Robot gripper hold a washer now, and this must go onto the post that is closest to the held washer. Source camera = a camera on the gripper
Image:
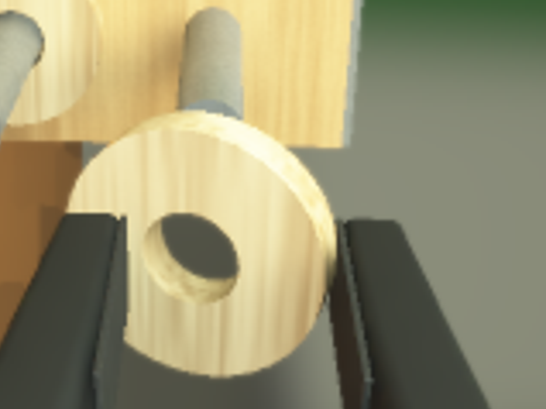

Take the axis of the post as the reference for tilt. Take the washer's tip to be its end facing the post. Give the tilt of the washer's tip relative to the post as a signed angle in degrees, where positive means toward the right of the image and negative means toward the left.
+19°
